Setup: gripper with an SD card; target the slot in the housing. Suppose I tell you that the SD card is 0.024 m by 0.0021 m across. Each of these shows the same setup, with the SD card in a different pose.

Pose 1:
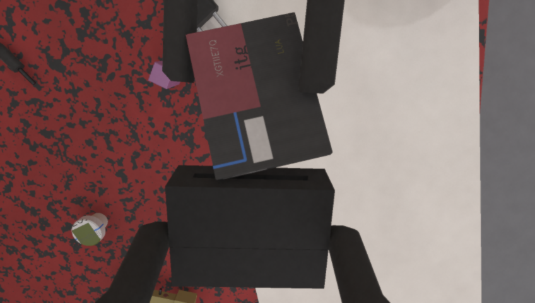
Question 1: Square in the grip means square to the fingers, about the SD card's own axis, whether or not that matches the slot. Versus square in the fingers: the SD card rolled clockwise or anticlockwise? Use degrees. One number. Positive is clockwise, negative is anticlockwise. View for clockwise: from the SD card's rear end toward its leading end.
-16.9
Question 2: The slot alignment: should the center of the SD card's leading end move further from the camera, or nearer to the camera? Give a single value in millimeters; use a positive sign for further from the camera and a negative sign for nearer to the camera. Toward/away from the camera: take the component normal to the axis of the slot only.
2

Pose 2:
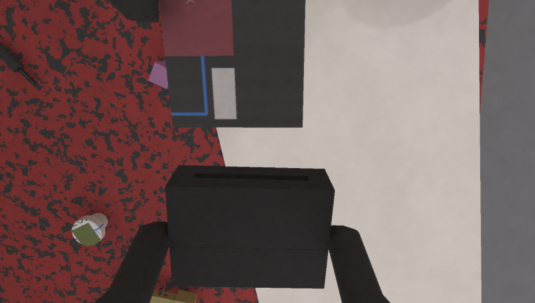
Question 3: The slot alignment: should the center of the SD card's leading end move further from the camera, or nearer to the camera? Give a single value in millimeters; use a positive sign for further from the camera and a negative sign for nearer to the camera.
5

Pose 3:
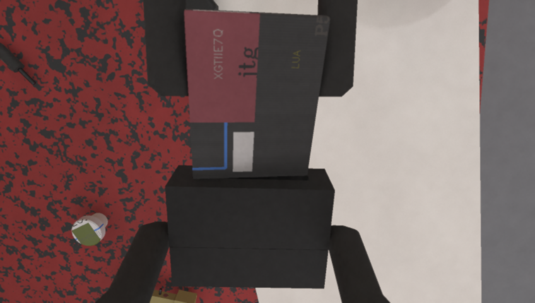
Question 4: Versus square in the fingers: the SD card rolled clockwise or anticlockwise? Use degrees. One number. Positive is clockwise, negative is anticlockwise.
0.0
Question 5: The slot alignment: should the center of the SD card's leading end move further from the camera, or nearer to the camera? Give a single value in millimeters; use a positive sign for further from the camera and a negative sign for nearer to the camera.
0

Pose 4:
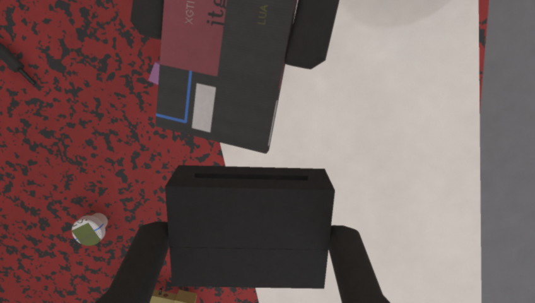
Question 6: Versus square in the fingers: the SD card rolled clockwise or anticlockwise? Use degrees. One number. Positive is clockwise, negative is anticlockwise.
0.9
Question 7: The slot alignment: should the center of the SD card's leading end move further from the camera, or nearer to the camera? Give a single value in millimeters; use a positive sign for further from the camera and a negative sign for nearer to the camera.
-1

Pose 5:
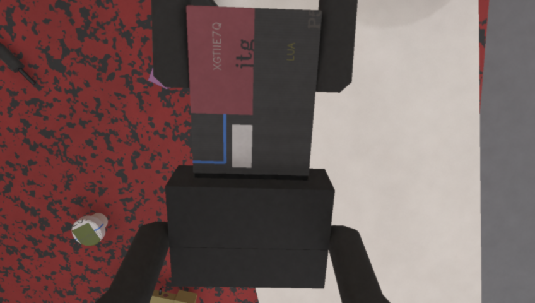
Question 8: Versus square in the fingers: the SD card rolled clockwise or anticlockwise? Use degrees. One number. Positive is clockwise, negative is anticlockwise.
0.0
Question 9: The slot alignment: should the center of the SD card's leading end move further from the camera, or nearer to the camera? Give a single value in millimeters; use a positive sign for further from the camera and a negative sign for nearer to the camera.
0

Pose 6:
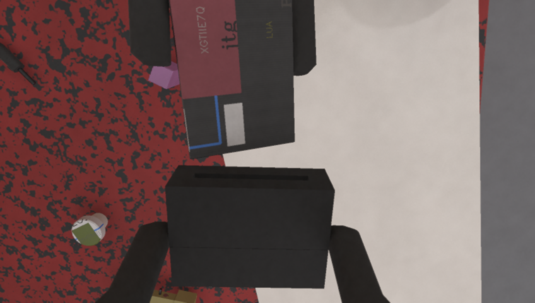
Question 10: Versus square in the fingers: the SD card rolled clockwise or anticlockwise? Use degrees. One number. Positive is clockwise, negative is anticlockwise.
4.8
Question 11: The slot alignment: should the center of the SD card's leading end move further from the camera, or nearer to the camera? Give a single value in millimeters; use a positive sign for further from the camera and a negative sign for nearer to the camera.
-6
